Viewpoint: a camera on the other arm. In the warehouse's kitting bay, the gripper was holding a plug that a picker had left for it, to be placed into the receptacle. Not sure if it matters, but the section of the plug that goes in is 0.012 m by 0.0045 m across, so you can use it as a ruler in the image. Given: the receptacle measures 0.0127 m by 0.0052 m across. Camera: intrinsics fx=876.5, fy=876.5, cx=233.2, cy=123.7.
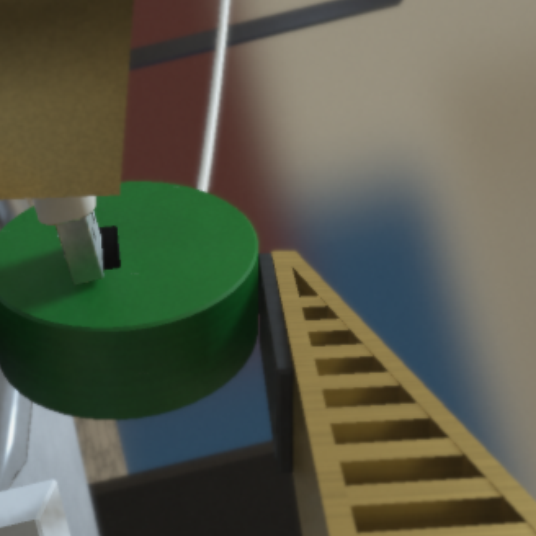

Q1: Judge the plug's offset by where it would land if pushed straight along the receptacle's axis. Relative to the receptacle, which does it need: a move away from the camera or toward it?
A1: away
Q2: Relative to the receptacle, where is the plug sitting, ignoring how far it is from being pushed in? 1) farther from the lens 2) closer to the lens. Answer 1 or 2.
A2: 2
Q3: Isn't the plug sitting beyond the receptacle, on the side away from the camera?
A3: No
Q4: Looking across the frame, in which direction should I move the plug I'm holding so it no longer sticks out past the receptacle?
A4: To the right.
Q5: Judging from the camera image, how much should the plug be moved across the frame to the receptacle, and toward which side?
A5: 2.4 mm toward the right
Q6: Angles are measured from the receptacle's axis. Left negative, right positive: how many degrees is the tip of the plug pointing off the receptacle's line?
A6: 9.1°
